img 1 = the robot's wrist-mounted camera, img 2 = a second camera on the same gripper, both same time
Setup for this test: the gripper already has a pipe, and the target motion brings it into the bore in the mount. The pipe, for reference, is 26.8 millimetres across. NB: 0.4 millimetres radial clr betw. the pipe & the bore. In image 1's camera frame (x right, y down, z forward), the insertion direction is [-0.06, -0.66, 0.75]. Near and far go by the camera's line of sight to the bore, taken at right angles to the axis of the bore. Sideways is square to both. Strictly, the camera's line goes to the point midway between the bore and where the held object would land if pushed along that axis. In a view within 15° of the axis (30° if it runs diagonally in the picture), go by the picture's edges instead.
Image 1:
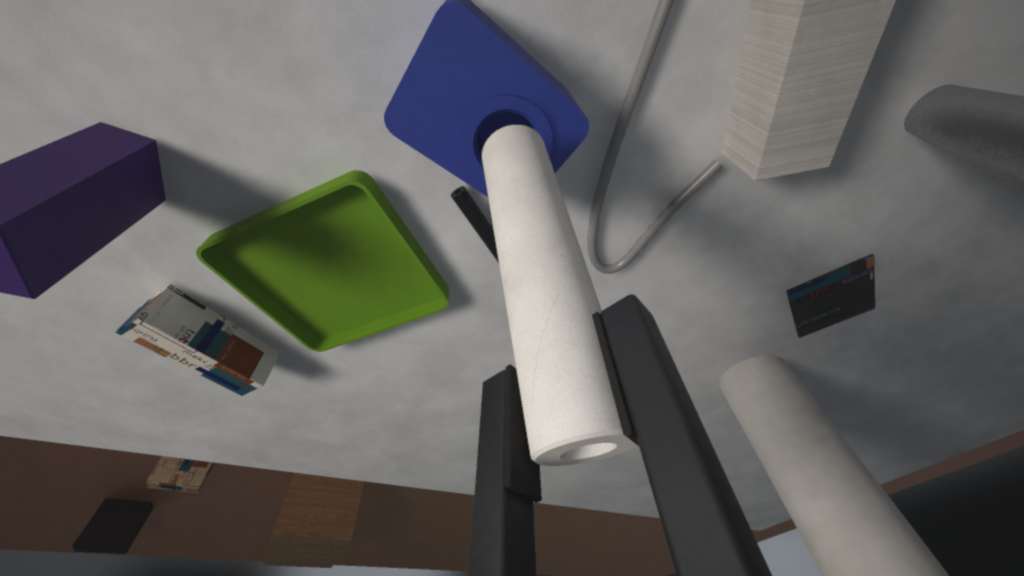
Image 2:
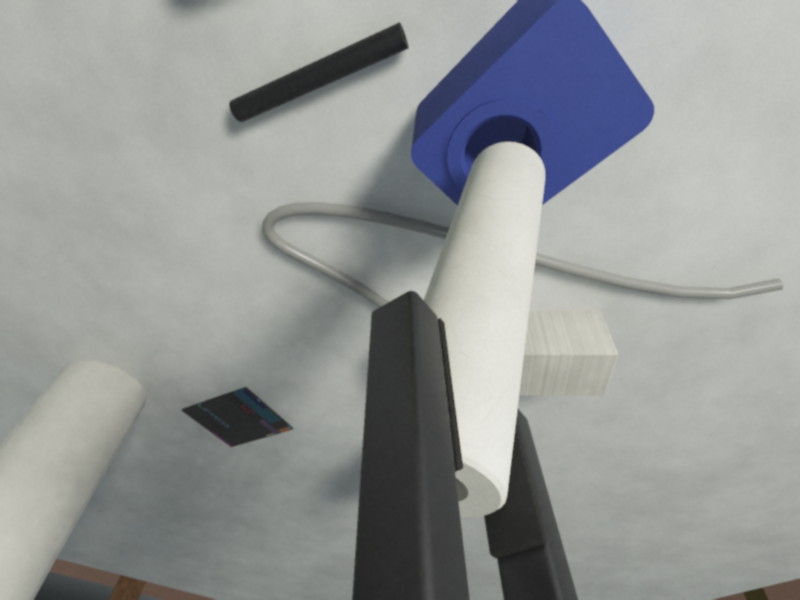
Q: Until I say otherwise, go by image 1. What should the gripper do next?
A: Swing the pipe's back end 3° to the left and 13° nearer to the camera, pivoting on its tip. Shift the pipe 2.1 mm to the left and 1.1 mm further from the camera. Then guide it straight in.
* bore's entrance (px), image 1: [507, 145]
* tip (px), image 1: [513, 155]
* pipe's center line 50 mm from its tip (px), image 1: [535, 240]
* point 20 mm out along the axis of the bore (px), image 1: [510, 163]
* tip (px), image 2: [506, 177]
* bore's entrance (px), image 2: [500, 155]
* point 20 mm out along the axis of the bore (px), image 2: [506, 178]
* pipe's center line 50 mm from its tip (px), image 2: [486, 260]
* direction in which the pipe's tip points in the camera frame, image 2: [0.28, -0.67, 0.69]
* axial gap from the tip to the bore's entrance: 14.9 mm
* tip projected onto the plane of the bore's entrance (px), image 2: [502, 160]
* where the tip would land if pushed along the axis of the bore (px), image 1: [511, 142]
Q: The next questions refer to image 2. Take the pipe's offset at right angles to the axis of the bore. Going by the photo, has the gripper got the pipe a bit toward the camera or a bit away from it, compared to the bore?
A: A bit away from the camera, 2.3 mm.
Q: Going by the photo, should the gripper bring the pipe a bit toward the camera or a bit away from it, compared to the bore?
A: A bit toward the camera, 2.3 mm.
